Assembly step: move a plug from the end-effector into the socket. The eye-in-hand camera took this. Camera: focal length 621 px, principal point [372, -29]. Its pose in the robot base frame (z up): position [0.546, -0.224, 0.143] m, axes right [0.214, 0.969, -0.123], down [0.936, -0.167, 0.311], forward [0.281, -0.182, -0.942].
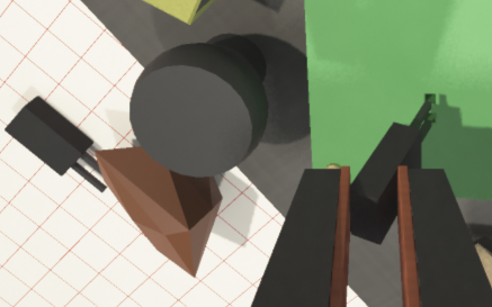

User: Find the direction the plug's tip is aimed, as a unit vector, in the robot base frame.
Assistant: [-0.05, 0.34, -0.94]
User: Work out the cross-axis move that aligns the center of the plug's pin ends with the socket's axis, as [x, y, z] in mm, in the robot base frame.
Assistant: [3.0, -0.5, 0.0]
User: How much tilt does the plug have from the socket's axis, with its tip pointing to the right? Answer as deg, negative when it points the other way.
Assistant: 18
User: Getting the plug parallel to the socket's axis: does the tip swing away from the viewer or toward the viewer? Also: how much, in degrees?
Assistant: Away, 8 deg
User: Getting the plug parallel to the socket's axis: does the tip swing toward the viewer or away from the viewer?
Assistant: Away
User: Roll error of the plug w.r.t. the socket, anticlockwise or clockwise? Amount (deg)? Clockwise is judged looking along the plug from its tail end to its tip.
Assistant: 0 deg
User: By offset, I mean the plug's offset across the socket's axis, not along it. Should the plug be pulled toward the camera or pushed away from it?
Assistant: pushed
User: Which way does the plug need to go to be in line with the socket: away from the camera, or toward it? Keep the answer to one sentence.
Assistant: It needs to go away from the camera.
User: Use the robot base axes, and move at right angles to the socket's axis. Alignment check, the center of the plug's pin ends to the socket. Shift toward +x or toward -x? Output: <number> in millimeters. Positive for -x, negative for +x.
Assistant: -3
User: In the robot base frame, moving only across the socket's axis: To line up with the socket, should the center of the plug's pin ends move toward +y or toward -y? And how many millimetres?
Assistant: -y, 1 mm
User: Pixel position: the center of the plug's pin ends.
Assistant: [428, 113]
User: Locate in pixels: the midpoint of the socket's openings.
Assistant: [430, 108]
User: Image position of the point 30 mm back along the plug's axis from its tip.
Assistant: [369, 209]
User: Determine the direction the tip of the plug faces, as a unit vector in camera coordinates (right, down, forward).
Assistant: [0.43, -0.40, 0.81]
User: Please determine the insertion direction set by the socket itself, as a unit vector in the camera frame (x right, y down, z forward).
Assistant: [0.12, -0.31, 0.94]
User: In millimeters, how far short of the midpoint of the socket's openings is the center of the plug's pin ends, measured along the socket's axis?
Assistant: 7 mm
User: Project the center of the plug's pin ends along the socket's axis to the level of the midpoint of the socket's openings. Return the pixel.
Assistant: [429, 97]
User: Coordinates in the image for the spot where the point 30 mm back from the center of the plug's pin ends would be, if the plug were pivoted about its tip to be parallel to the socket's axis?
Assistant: [422, 202]
